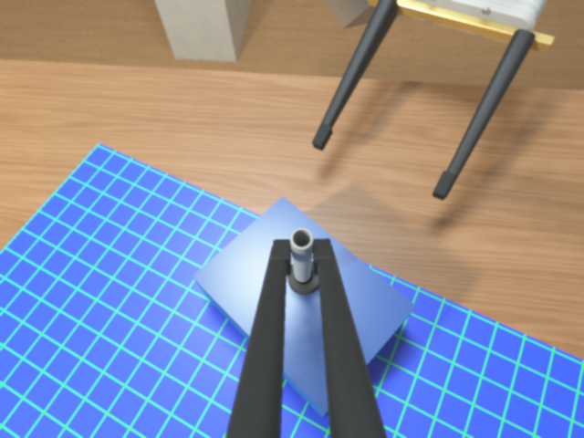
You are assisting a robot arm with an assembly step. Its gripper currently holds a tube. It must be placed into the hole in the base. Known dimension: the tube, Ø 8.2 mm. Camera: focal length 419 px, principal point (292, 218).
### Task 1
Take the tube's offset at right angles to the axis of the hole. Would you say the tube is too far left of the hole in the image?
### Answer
Yes

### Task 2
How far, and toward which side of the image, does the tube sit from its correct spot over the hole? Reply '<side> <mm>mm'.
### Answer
left 0.9mm

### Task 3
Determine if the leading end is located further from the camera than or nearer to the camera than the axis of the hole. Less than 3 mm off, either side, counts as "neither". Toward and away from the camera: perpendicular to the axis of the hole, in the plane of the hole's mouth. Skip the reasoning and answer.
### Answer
neither

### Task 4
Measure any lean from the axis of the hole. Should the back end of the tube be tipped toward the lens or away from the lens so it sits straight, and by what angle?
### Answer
Away from the lens, 9.1°

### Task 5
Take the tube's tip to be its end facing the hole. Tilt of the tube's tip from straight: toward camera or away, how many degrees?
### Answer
Away, 9.1°
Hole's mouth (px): (304, 274)
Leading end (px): (302, 273)
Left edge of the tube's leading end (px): (294, 274)
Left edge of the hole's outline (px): (295, 274)
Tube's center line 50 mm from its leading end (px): (301, 247)
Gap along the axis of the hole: 0.8 mm
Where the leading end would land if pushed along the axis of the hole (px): (302, 274)
